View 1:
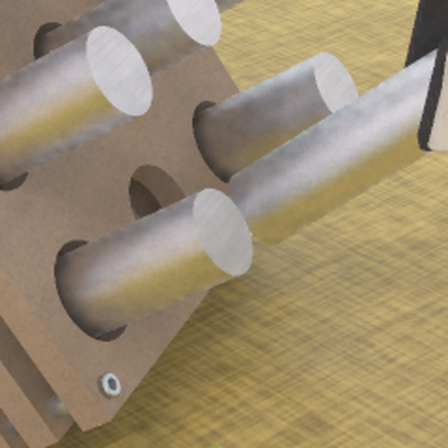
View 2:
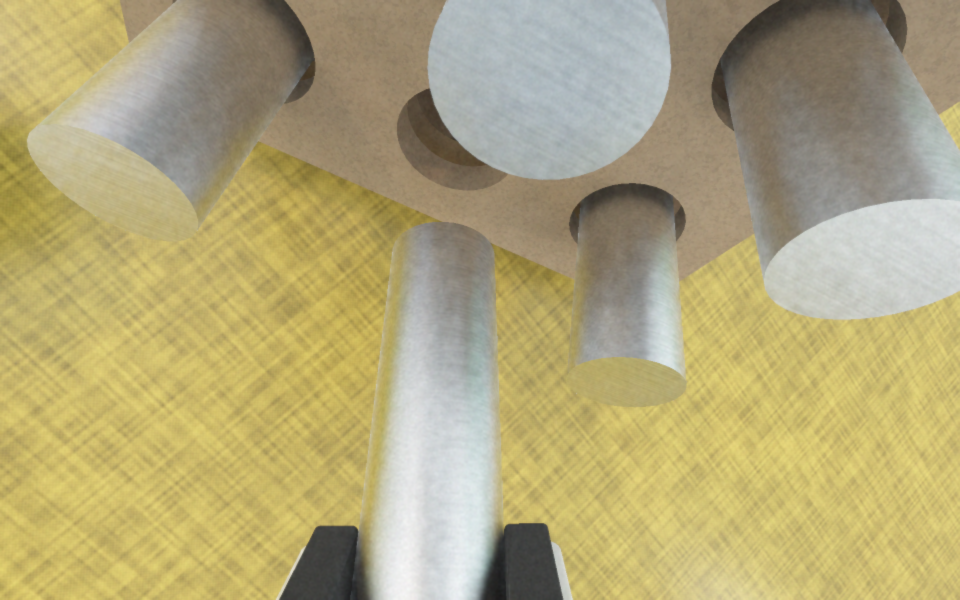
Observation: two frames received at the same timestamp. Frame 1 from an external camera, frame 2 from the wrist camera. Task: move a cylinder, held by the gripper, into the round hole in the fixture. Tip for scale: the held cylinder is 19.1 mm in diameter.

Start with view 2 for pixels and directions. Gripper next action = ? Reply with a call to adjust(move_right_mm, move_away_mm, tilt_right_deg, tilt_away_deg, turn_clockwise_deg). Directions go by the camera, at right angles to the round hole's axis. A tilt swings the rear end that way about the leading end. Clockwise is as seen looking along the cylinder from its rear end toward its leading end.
adjust(-3.6, -11.2, -10, 3, 0)

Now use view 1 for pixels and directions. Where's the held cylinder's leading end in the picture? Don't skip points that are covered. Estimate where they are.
(254, 210)

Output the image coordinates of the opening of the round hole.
(162, 211)

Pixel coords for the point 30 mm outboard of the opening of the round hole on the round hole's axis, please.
(263, 164)

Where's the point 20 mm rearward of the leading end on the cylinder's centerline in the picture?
(323, 168)

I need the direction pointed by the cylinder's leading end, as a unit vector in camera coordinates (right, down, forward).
[-0.82, 0.47, 0.32]

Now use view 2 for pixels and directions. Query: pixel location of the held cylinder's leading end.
(443, 256)

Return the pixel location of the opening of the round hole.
(457, 143)

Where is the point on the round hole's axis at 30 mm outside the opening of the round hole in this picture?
(418, 268)

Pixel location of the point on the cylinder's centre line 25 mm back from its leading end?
(438, 379)

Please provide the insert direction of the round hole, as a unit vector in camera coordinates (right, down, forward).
[0.17, -0.82, 0.55]

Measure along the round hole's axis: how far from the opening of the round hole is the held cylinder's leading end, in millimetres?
18.0 mm

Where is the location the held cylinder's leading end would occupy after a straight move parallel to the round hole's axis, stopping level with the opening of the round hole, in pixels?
(462, 190)

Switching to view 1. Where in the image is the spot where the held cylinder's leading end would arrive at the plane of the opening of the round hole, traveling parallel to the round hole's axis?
(195, 237)
